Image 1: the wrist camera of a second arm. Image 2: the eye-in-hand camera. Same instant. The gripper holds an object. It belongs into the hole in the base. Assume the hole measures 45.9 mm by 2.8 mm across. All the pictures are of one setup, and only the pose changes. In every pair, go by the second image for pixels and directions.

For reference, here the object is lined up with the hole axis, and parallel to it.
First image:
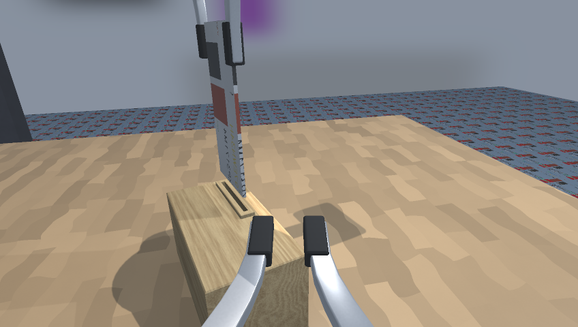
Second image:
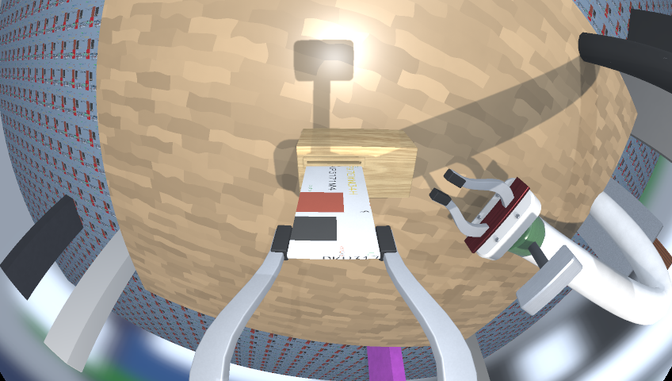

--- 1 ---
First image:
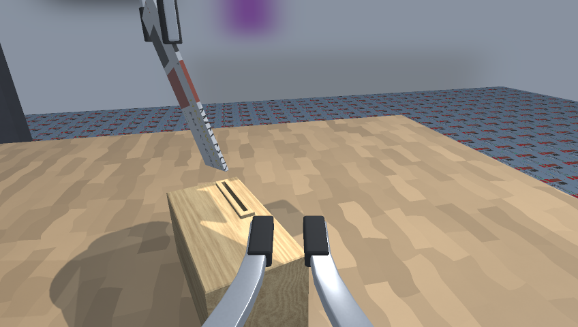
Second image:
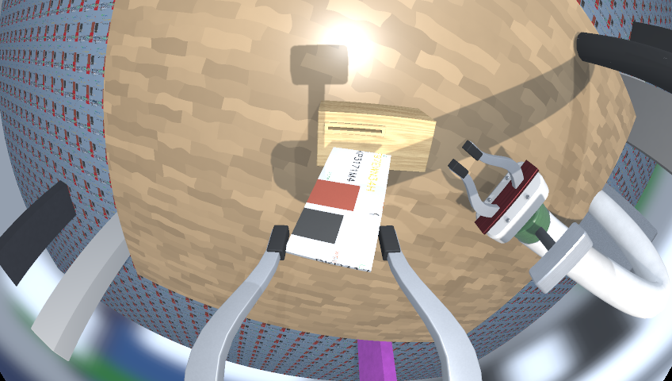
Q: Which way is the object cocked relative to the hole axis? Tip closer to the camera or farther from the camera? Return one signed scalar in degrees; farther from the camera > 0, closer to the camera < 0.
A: -7
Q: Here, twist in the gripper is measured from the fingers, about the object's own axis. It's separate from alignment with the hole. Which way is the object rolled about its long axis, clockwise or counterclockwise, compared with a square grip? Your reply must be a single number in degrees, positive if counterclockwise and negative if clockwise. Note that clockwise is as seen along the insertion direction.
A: +2
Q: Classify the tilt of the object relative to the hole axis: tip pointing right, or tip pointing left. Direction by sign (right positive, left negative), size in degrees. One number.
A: +18
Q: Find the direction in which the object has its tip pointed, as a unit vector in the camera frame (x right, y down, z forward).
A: [0.26, -0.65, 0.71]

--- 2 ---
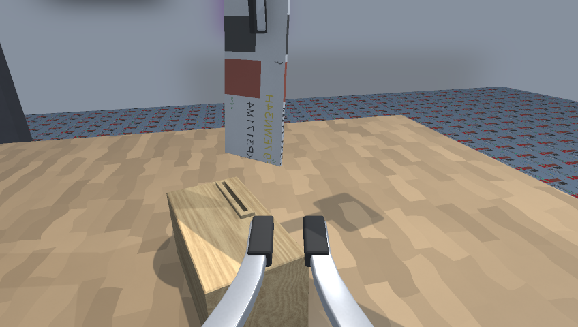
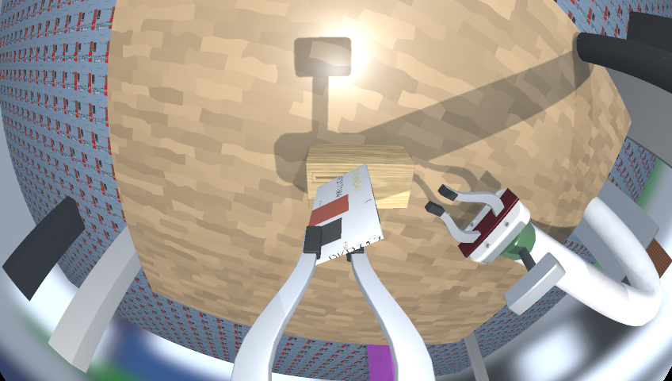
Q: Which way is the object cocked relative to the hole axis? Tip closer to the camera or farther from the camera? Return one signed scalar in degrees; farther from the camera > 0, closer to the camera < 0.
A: +6
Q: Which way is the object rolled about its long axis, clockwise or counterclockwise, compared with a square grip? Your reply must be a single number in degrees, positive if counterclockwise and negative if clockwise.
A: +29
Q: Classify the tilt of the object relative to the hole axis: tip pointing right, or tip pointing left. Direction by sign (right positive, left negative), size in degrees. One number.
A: +2
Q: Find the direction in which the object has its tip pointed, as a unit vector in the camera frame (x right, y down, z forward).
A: [0.04, -0.41, 0.91]

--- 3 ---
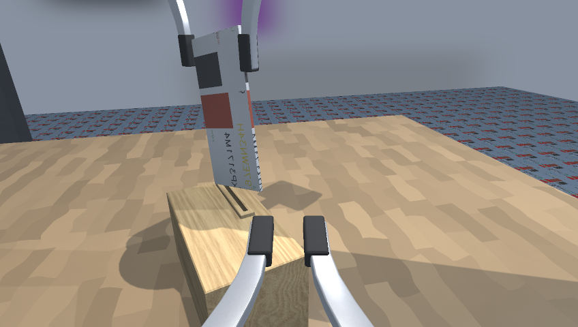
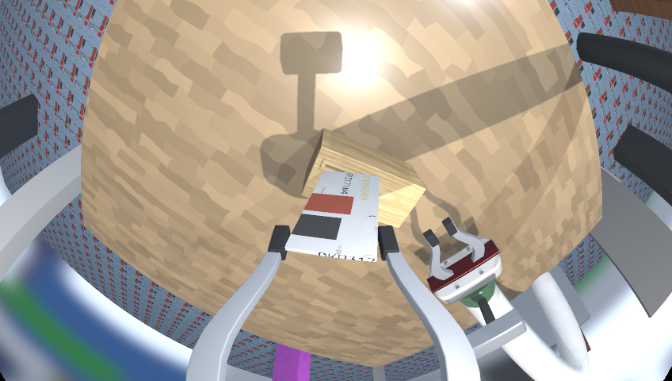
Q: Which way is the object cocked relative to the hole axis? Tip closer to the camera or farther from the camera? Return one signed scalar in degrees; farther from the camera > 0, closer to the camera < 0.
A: +5
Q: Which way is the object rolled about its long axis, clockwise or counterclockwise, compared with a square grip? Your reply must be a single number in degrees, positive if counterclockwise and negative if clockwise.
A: 0
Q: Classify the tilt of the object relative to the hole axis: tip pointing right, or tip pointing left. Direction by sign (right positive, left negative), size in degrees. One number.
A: +9
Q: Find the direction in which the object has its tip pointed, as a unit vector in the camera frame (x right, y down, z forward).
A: [0.17, -0.44, 0.88]

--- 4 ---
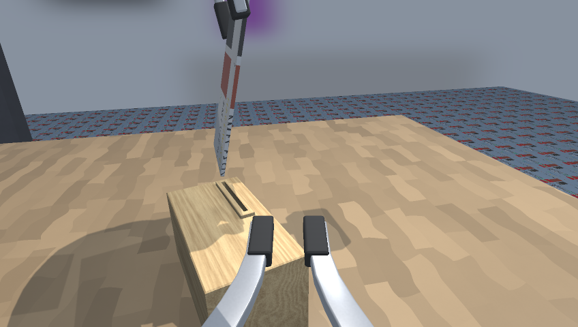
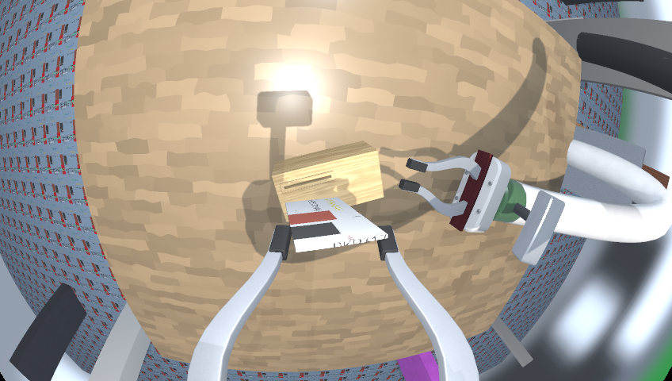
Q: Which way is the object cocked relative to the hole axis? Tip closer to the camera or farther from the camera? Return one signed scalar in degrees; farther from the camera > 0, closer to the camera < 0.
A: +11
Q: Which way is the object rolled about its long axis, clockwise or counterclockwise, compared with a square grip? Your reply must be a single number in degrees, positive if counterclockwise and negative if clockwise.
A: +3
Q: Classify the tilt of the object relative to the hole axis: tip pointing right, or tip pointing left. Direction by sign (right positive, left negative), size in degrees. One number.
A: -6
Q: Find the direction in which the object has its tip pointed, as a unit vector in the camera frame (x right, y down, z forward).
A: [-0.25, -0.14, 0.96]

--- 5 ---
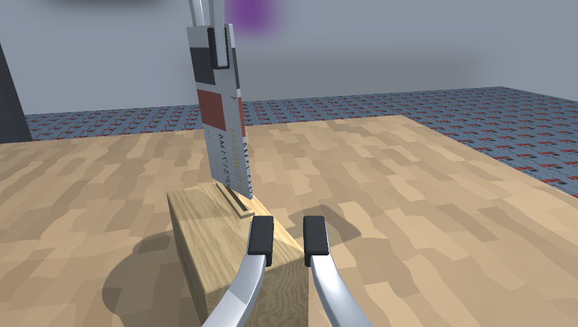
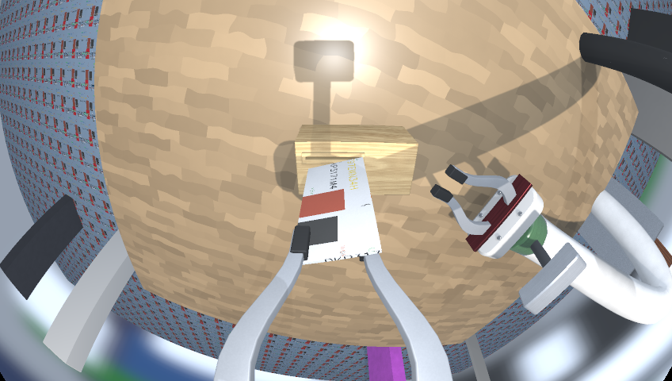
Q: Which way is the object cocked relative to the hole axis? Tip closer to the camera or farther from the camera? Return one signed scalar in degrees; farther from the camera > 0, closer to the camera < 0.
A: -2
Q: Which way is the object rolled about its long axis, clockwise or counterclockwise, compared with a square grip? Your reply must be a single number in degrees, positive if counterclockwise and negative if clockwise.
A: +14
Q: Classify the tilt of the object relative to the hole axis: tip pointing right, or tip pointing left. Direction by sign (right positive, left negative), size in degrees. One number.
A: 0
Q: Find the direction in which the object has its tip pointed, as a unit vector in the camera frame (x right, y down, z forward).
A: [0.00, -0.54, 0.84]
